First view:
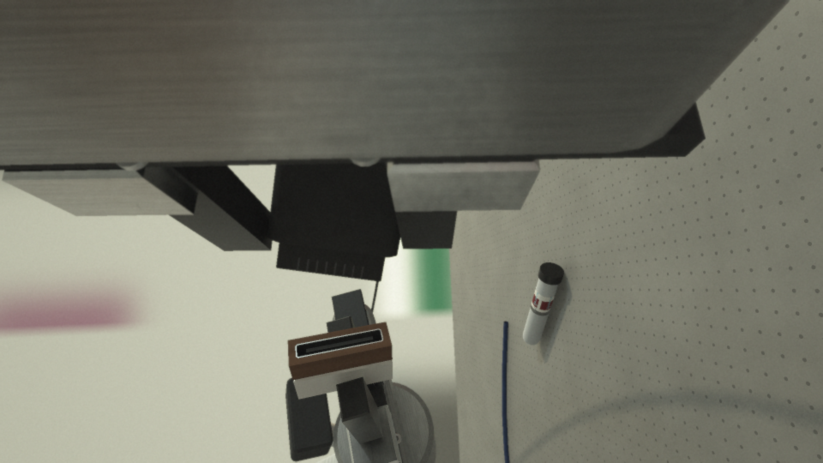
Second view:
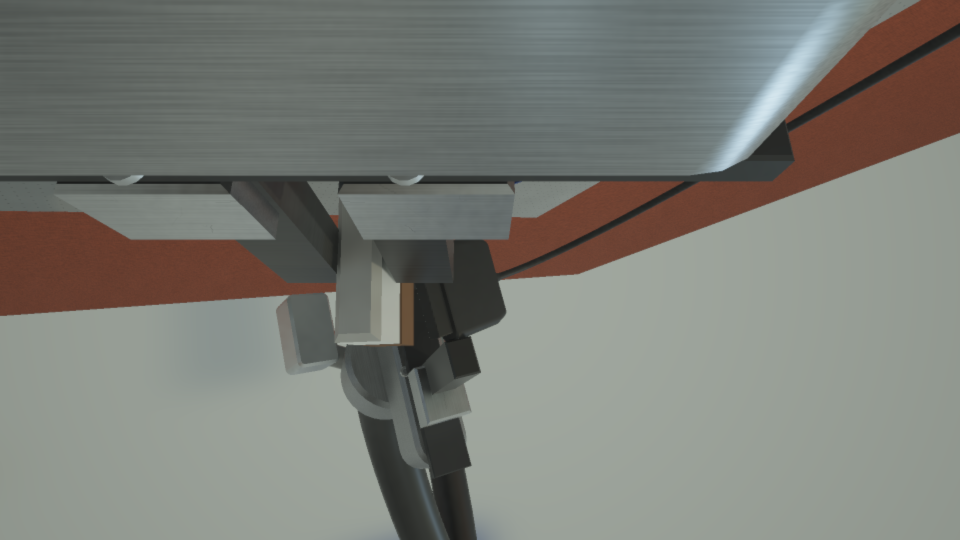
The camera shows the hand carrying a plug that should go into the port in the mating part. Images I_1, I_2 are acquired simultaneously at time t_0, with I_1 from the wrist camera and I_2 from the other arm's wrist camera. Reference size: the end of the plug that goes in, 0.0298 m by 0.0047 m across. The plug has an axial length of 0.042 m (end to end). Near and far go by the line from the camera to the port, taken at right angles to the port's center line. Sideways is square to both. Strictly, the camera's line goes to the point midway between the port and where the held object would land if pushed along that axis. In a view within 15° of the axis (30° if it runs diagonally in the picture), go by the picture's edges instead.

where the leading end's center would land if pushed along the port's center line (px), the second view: [379, 277]
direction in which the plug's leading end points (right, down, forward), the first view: [-0.18, 0.96, 0.20]
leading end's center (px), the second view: [423, 297]
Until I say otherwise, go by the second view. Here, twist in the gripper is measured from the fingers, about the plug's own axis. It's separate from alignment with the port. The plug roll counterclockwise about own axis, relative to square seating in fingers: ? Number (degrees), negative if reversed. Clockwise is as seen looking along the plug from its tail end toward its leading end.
10.0
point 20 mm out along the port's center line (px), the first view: [334, 306]
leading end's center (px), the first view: [329, 272]
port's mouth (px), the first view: [339, 342]
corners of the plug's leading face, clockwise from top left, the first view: [278, 263], [380, 276], [381, 282], [275, 268]
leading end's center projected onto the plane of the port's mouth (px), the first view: [341, 352]
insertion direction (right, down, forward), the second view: [-0.18, -0.19, -0.97]
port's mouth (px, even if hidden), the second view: [394, 278]
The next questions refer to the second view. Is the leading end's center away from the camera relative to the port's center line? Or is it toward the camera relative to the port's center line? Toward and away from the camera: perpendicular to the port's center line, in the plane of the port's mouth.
away
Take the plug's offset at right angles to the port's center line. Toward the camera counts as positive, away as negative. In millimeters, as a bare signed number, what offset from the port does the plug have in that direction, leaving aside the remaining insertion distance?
-4
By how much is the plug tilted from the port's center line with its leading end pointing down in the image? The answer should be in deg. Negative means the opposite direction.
25.9
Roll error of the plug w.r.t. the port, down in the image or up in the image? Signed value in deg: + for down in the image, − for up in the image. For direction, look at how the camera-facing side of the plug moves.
-9.3
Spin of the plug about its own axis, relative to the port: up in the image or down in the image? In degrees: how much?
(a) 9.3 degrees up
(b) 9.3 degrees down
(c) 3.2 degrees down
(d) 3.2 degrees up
a
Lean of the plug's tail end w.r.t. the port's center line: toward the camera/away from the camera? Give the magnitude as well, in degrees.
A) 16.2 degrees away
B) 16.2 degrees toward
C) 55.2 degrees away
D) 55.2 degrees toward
B
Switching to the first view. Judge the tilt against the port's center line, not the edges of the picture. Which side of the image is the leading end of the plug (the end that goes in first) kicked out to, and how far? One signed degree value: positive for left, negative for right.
16.2°
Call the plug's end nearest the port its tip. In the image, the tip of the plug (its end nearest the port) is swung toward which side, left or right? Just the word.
left
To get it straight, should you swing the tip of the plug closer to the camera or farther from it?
farther
